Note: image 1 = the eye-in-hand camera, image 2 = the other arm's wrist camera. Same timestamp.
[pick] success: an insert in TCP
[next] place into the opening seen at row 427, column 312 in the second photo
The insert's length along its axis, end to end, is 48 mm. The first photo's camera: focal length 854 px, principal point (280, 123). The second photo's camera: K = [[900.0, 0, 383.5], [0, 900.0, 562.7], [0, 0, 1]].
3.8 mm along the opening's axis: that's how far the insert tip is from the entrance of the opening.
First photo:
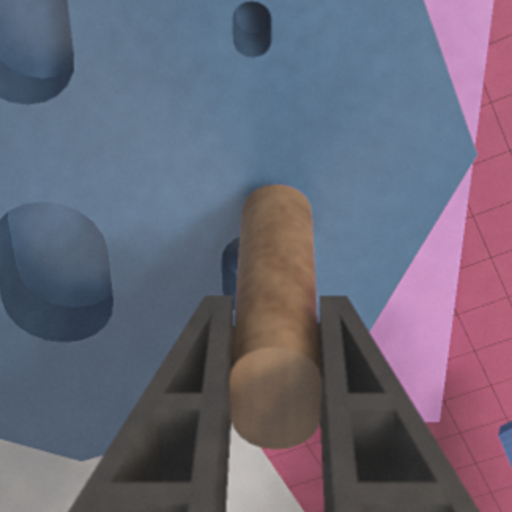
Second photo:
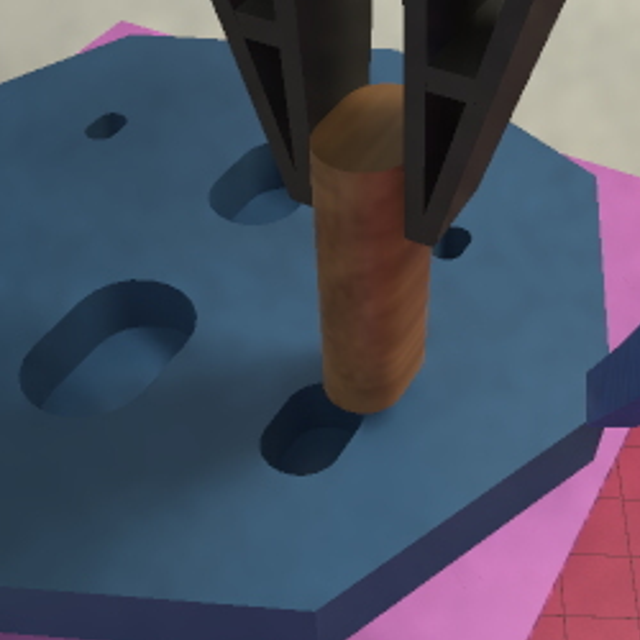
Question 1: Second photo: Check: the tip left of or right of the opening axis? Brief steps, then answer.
Tip at (374, 368), opening at (312, 427)
Gap along the axis ≈ 3.8 mm
Pushed straight in, it lands at (374, 383)
Its miss has a component of 63.3 px right
Scale that way ≈ 5.28 px/mm
Offset = 63.3 / 5.28 = 12.0 mm
So: right
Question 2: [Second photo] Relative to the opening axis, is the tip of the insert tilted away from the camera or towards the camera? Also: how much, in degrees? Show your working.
If it were straight, the insert would be seen about 45° from end-on
It's seen about 45° from end-on
Its tail end leans 45 - 45 = 0°
So: 0°
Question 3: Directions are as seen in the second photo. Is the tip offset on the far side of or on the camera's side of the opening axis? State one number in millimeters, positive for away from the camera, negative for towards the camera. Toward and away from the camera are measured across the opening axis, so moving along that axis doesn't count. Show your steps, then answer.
The second photo: tip at (374, 368), opening at (312, 427)
The first photo: tip at (276, 230), opening at (255, 276)
Let g be the gap along the axis, d the offset away from the second photo's camera, and s the offset to the right in the second photo
s ≈ 12.0 mm
In the second photo it looks 10.2 mm out along the axis: 0.66 g + 0.75 d - 0.04 s = 10.2
In the first photo it looks -9.9 mm out along the axis: 0.62 g - 0.66 d - 0.42 s = -9.9
Solving: g = 3.8 mm, d = 10.9 mm
So: +10.9
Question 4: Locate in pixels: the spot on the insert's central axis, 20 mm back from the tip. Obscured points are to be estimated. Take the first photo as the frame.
(276, 290)
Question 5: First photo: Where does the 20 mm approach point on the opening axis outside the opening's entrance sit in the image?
(252, 336)
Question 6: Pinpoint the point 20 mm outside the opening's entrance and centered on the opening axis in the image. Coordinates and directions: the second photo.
(306, 347)
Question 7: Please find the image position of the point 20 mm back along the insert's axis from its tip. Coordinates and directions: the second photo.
(375, 284)
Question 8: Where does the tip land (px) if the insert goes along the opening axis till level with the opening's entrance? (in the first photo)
(276, 220)
